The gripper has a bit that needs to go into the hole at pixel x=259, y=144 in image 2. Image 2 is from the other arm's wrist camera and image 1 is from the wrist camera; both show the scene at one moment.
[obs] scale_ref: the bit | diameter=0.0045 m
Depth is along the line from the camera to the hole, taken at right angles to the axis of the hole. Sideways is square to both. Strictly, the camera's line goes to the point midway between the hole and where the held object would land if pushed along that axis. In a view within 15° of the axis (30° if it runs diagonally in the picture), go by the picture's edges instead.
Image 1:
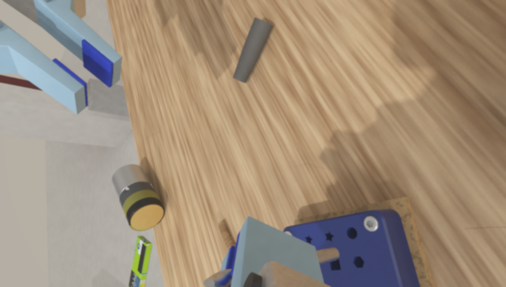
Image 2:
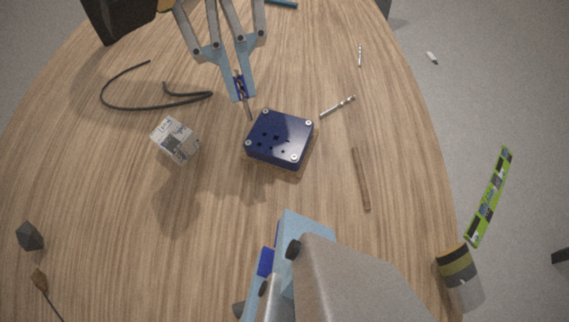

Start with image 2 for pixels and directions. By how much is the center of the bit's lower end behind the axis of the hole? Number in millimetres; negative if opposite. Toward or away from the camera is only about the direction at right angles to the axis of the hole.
9.0
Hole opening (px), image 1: [351, 233]
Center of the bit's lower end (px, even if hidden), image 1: [334, 253]
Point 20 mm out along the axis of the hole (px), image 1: [326, 237]
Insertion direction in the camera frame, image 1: [0.72, 0.13, 0.69]
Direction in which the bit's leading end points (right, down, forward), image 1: [0.71, 0.13, 0.69]
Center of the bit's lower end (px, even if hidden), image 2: [250, 119]
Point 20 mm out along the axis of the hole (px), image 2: [256, 132]
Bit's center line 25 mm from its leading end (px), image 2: [244, 100]
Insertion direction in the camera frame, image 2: [0.06, 0.47, 0.88]
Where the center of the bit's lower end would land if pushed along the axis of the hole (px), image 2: [255, 137]
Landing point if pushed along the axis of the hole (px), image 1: [369, 245]
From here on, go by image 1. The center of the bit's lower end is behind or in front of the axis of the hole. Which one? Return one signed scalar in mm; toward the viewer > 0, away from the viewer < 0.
6.7
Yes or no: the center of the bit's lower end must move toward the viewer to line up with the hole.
No
